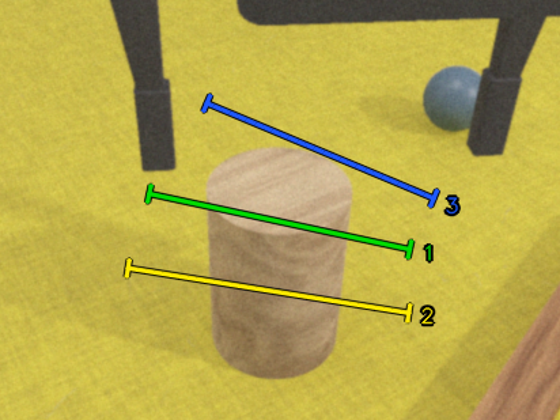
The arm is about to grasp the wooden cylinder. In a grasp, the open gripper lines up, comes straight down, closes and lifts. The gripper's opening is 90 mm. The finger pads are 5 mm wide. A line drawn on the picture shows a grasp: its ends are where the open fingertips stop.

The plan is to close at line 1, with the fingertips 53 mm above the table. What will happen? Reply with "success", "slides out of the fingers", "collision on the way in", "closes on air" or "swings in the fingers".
success
